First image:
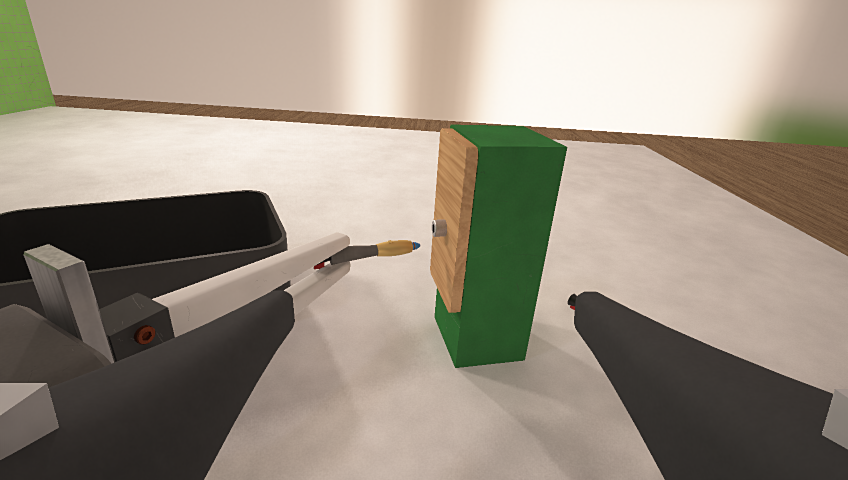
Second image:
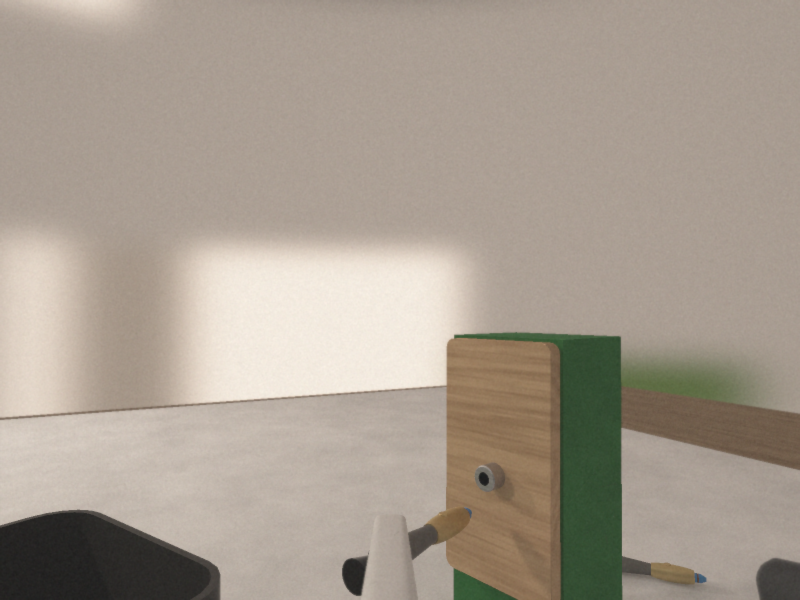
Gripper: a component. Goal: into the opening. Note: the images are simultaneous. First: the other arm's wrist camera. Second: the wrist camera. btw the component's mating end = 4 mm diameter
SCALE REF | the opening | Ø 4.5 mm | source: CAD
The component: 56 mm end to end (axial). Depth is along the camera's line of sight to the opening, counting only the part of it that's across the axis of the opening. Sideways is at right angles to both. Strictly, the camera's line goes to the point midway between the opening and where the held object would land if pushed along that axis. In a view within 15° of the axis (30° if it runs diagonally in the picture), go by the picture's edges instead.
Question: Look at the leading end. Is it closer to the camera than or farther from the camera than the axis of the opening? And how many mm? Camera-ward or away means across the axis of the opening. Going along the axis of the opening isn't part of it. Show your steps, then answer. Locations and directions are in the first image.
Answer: The first image: leading end at (419, 245), opening at (433, 228)
The second image: leading end at (469, 511), opening at (483, 478)
Let g be the gap along the axis, d the offset away from the first image's camera, and s the offset downward in the first image
s ≈ 8.4 mm
In the first image it looks 7.5 mm out along the axis: 0.97 g + 0.24 d = 7.5
In the second image it looks 8.1 mm out along the axis: 0.67 g + 0.74 d + 0.02 s = 8.1
Solving: g = 6.5 mm, d = 4.8 mm
Final answer: 4.8 mm farther
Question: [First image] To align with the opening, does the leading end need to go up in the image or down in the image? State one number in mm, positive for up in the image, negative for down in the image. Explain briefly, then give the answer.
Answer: Leading end at (419, 245), opening at (433, 228)
Gap along the axis ≈ 6.5 mm
Pushed straight in, it lands at (431, 244)
Its miss has a component of 16.2 px down in the image
Scale that way ≈ 1.93 px/mm
Offset = 16.2 / 1.93 = 8.4 mm
Final answer: 8.4
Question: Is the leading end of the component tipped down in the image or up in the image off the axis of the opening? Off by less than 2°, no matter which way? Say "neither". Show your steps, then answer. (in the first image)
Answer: Leading end at (419, 245)
30 mm back along its center line: (363, 251)
If it were straight, that would be at (361, 247)
The difference has a component of 3.8 px down in the image
At about 2.0 px/mm, that's 3.8 / 2.0 = 1.9 mm
Its tail end leans asin(1.9 / 30) = 4° that way, so its leading end points up in the image
Final answer: up
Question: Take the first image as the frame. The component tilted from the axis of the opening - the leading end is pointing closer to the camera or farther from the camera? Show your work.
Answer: If it were straight, the component would be seen about 78° from end-on
It's seen about 68° from end-on
Its tail end leans 78 - 68 = 10° closer to the camera, so its leading end points farther from the camera
Final answer: farther
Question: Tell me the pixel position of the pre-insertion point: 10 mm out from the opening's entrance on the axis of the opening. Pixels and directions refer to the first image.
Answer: (414, 229)
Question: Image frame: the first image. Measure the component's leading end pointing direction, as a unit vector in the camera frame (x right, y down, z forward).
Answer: [0.92, -0.10, 0.38]
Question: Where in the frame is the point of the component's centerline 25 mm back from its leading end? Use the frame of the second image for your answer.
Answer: (426, 536)
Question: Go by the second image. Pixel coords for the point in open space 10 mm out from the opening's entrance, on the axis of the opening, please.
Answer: (464, 485)
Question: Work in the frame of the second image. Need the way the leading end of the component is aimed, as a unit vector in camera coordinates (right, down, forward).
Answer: [0.61, 0.04, 0.79]
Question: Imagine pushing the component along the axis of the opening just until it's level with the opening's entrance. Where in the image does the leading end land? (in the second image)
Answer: (482, 506)
